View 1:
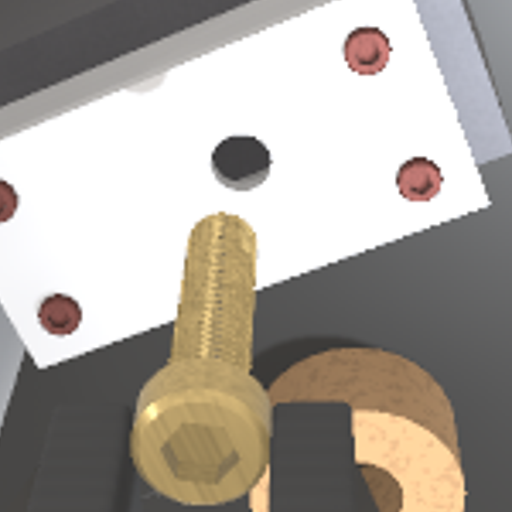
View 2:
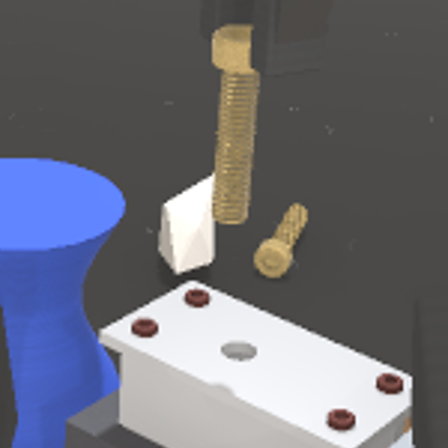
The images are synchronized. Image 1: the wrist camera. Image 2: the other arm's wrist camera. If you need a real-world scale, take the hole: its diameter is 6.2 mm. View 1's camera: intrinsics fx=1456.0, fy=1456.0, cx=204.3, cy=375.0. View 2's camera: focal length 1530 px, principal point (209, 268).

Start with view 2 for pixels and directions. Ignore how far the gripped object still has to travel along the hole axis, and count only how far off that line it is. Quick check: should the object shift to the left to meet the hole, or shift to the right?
It should shift to the right.

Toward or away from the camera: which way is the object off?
Toward the camera
